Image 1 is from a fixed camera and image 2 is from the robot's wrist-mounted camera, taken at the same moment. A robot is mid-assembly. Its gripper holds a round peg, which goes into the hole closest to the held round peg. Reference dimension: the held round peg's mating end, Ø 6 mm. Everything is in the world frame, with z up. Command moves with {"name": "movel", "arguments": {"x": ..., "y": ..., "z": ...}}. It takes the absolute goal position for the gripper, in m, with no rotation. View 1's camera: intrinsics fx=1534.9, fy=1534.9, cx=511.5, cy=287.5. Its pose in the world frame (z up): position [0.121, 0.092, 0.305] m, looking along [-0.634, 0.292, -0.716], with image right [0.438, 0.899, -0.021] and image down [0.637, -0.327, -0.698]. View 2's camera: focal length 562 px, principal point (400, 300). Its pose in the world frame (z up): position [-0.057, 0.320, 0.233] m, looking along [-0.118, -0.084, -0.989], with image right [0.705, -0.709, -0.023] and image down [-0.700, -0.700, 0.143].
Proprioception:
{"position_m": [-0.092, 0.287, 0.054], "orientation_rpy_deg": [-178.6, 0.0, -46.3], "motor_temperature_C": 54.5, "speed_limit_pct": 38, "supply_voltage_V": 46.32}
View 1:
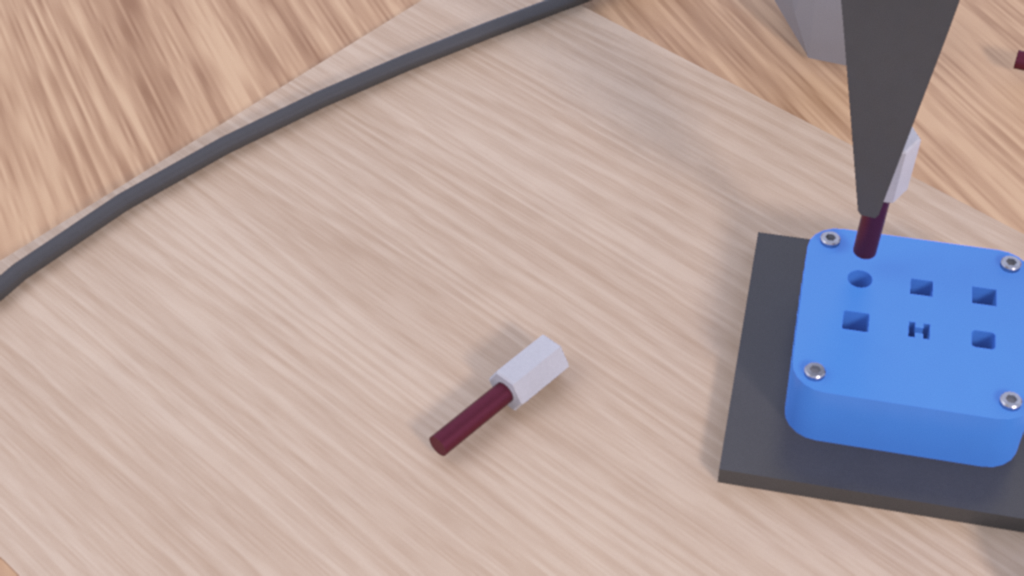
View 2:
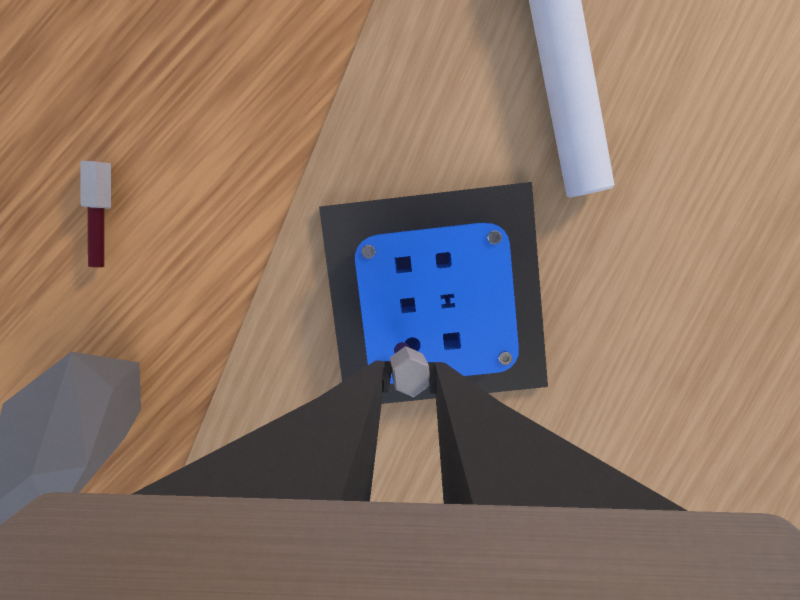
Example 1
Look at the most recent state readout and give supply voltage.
46.32 V
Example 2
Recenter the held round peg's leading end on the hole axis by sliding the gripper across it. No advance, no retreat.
{"name": "movel", "arguments": {"x": -0.089, "y": 0.285, "z": 0.054}}
